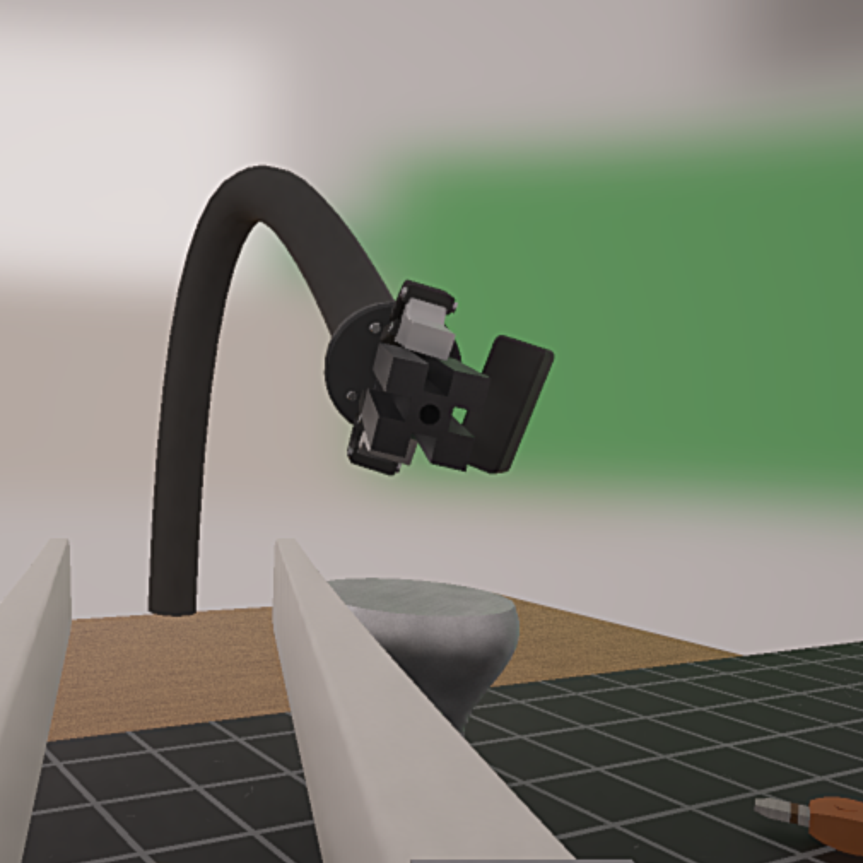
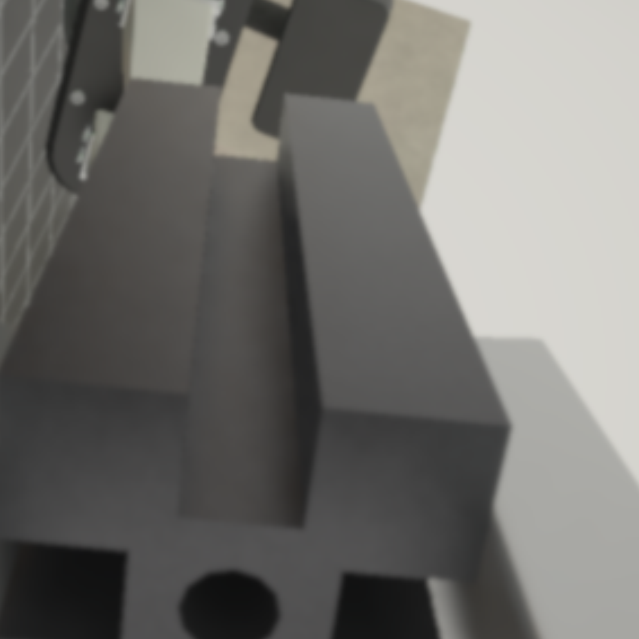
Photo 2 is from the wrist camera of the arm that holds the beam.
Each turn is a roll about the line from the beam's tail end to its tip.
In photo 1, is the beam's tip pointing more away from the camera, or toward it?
Toward

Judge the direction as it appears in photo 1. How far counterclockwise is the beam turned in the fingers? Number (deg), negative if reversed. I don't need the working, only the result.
+5

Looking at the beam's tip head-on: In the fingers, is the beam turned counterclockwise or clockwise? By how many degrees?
Counterclockwise, 5 degrees

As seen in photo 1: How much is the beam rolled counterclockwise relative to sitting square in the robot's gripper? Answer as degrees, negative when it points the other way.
+5

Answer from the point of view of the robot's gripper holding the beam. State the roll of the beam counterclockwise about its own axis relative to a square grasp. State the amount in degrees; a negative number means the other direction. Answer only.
-5
